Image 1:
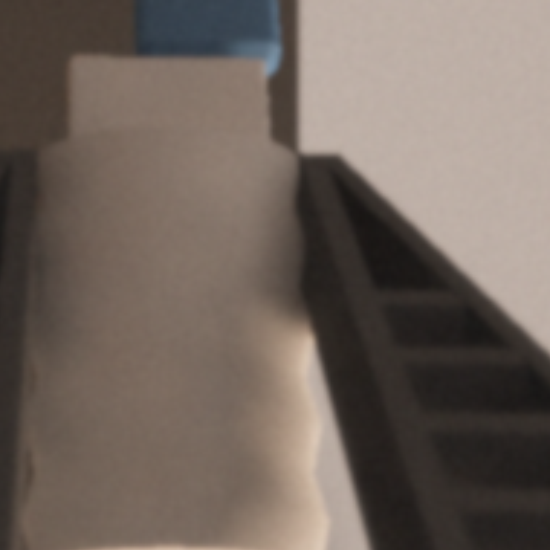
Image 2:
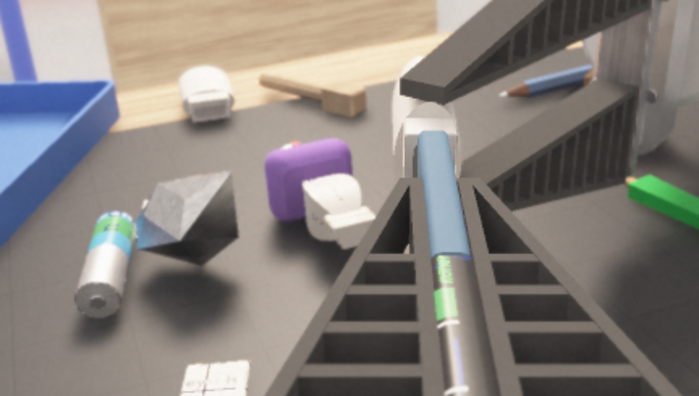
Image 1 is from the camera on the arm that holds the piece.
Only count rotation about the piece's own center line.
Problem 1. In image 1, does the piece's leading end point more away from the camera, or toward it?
away
